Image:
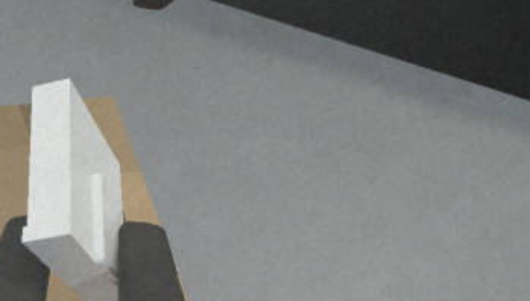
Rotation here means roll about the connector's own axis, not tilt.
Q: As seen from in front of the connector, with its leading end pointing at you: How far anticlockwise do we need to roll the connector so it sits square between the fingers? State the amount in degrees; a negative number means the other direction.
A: 21
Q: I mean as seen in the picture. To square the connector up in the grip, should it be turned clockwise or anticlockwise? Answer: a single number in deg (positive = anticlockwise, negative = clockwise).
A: -21
